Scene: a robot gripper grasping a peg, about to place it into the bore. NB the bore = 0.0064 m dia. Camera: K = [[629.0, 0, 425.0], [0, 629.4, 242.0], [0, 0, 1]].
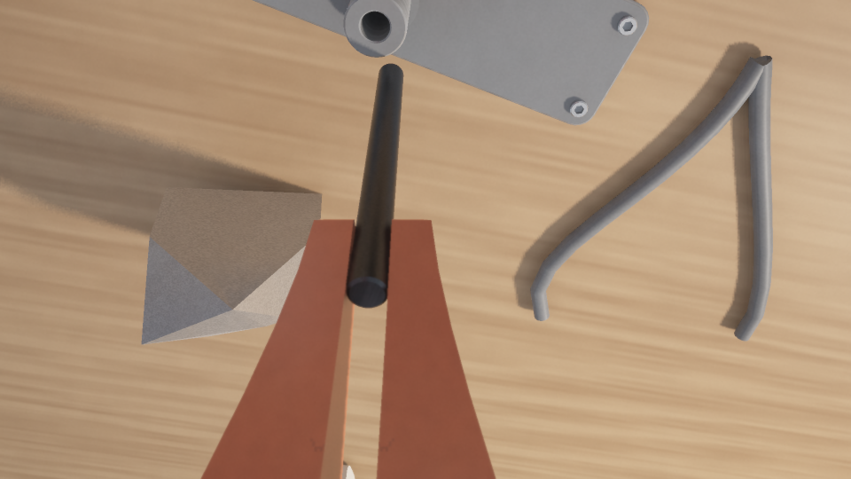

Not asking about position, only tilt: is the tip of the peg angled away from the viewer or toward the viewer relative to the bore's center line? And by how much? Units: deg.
1 deg toward

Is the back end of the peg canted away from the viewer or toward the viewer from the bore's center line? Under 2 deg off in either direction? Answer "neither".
neither

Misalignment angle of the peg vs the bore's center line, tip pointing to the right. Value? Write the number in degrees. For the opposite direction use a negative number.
-1

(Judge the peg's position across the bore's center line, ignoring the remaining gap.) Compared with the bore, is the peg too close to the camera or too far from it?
Too far

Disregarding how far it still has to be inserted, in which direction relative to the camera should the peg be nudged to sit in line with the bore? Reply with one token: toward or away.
toward

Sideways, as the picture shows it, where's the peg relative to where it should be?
Too far right

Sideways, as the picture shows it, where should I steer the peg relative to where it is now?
Further left

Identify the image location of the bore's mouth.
x=375, y=27

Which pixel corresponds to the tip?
x=391, y=74

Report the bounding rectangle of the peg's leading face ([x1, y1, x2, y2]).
[380, 64, 401, 84]

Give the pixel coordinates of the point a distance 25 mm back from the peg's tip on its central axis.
x=385, y=127

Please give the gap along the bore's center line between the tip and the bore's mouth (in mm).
1.4

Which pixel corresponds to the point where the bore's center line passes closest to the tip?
x=374, y=29

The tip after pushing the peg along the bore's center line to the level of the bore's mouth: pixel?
x=391, y=72

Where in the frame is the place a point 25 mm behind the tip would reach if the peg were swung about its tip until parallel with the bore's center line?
x=382, y=125
